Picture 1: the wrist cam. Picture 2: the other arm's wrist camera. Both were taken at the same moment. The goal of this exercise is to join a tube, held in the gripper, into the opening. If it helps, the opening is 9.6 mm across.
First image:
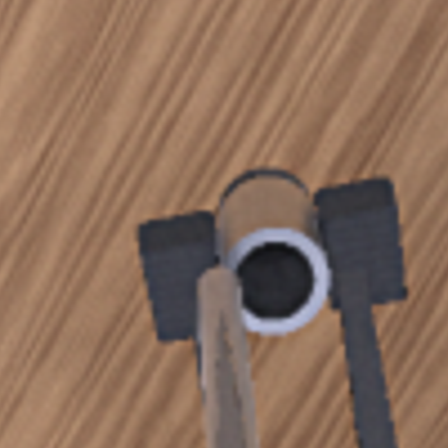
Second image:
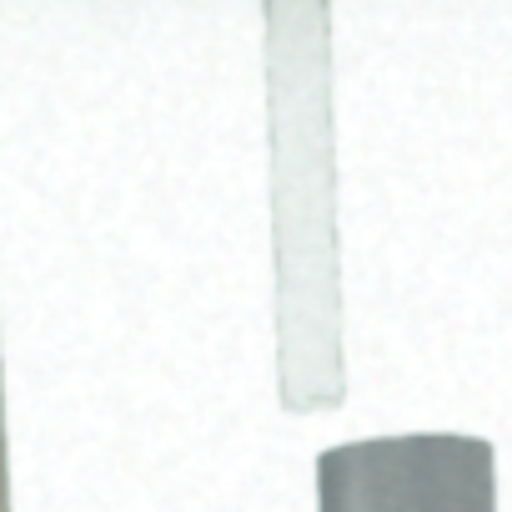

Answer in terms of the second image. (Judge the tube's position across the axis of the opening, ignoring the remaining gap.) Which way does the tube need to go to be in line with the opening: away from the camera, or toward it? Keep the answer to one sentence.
It needs to go toward the camera.

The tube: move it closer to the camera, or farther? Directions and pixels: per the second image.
Closer
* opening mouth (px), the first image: [274, 281]
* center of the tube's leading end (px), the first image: [219, 287]
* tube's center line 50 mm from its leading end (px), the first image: [229, 411]
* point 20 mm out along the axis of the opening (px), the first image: [279, 324]
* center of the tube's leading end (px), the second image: [312, 406]
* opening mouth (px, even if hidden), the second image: [404, 452]
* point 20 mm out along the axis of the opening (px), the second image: [389, 174]
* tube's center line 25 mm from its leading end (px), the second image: [298, 64]
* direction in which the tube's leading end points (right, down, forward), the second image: [0.03, 1.00, -0.07]
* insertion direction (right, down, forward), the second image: [0.04, 1.00, -0.08]
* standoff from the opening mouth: 0.41 cm
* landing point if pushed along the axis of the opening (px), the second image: [315, 463]
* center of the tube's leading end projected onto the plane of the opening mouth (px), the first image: [218, 279]
